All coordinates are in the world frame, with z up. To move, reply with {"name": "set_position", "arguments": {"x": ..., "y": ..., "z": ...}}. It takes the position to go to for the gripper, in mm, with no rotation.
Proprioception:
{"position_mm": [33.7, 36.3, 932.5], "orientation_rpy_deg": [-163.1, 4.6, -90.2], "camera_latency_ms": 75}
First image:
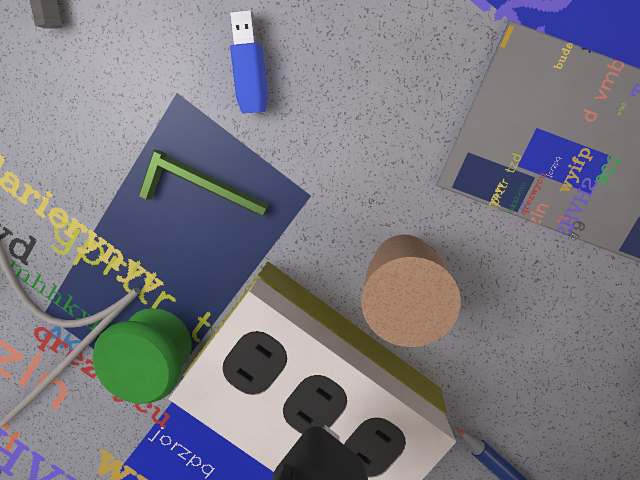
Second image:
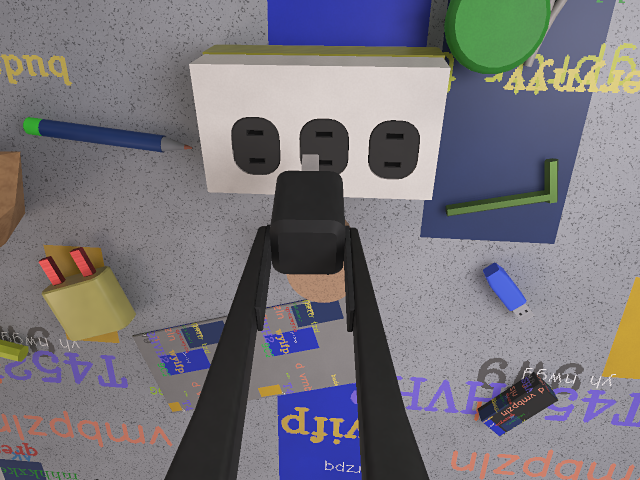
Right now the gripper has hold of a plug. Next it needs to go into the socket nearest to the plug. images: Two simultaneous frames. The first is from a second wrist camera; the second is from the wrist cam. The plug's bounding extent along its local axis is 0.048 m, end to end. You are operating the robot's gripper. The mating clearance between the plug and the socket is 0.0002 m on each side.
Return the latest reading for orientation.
[-163.1, 4.6, -90.2]
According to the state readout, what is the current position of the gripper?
[33.7, 36.3, 932.5]
